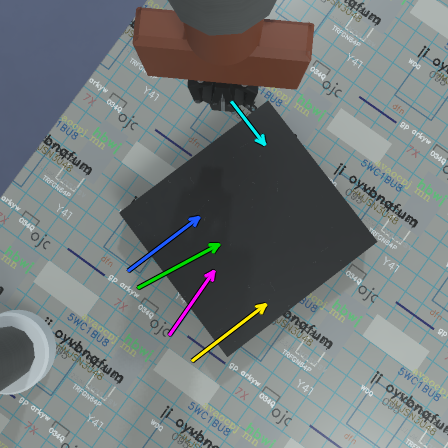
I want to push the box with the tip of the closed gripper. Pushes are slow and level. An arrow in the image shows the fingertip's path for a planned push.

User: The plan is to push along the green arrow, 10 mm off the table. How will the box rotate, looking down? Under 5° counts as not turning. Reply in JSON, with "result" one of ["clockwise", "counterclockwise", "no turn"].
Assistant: {"result": "no turn"}
